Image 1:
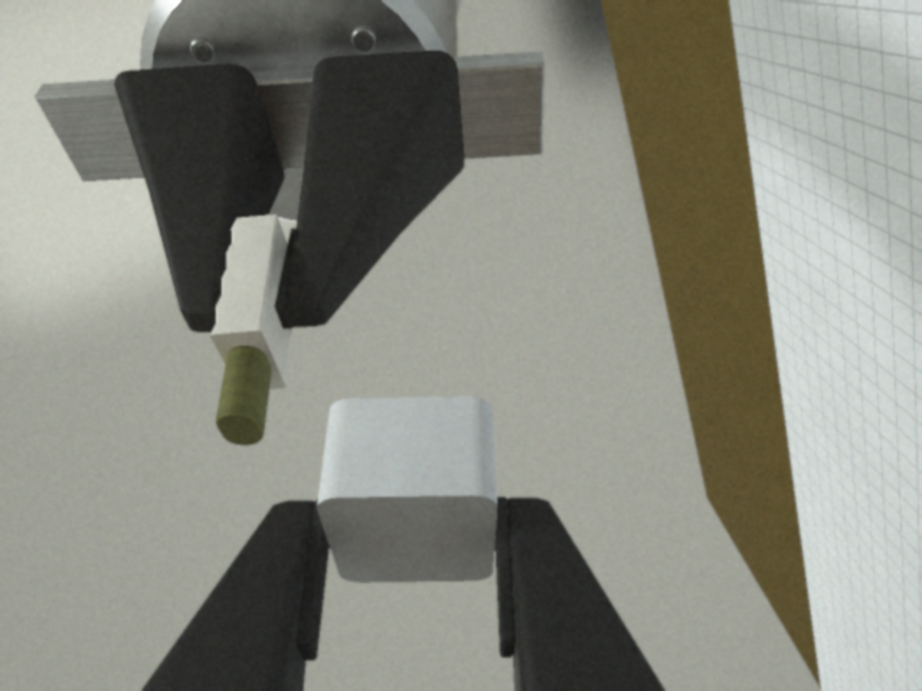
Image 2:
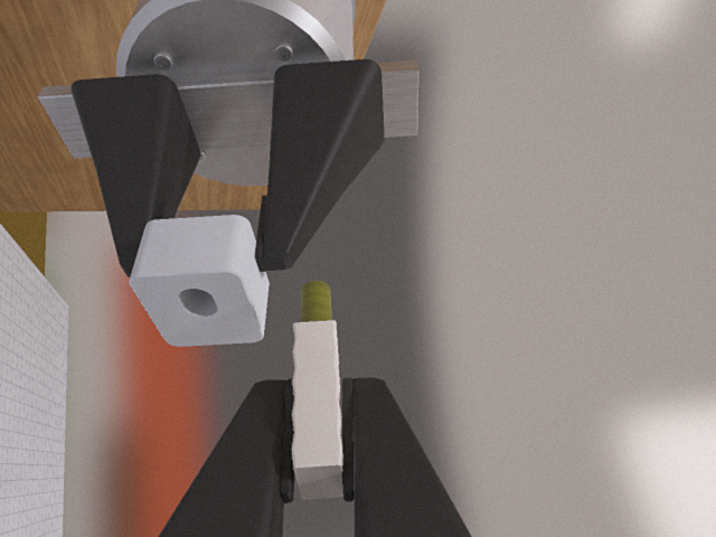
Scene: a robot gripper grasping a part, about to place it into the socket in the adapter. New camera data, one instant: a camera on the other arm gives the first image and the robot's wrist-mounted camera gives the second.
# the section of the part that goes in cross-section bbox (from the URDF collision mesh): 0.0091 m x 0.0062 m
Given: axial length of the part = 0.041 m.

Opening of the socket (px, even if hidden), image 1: [410, 435]
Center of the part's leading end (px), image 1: [239, 430]
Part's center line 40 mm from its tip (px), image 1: [267, 247]
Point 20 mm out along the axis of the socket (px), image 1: [414, 337]
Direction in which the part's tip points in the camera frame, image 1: [0.07, 0.78, -0.62]
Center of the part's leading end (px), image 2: [315, 293]
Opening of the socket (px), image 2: [198, 303]
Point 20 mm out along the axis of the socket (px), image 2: [181, 386]
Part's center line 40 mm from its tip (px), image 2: [320, 480]
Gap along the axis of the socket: 0.4 mm
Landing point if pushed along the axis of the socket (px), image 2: [316, 292]
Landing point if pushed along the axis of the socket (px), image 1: [239, 432]
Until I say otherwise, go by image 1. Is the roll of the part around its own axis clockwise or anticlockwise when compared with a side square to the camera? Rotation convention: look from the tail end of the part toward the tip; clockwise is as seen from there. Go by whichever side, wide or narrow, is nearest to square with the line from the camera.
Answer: Clockwise
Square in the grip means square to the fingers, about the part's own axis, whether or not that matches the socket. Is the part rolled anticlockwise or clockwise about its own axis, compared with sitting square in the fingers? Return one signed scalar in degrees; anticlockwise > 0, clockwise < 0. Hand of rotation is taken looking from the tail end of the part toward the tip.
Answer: 0
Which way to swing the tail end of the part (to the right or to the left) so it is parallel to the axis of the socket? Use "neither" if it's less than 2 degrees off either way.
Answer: Right
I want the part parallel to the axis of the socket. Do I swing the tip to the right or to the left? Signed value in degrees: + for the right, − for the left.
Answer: -3
